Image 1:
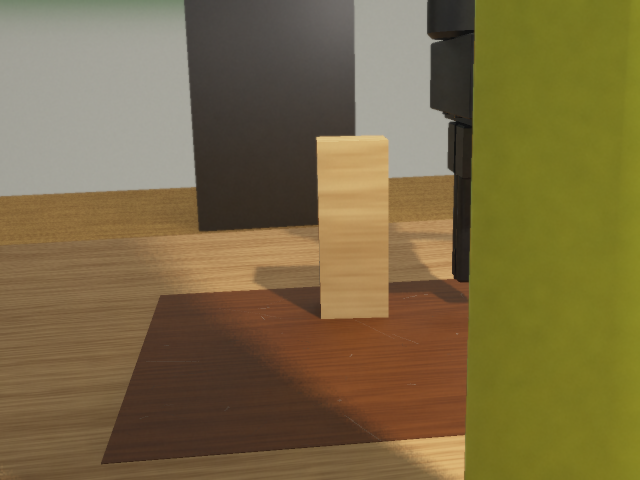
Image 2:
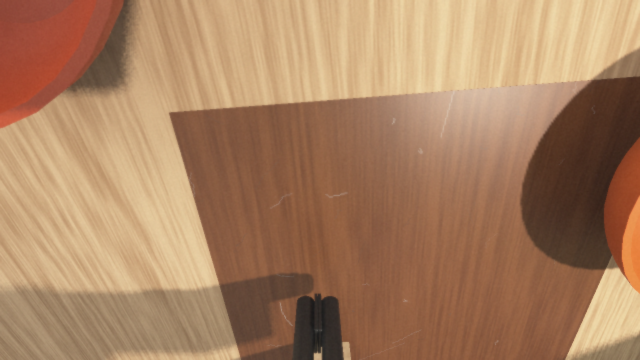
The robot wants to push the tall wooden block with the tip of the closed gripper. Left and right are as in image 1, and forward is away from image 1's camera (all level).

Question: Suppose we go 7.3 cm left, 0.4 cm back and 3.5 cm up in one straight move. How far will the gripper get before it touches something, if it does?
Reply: About 4.5 cm
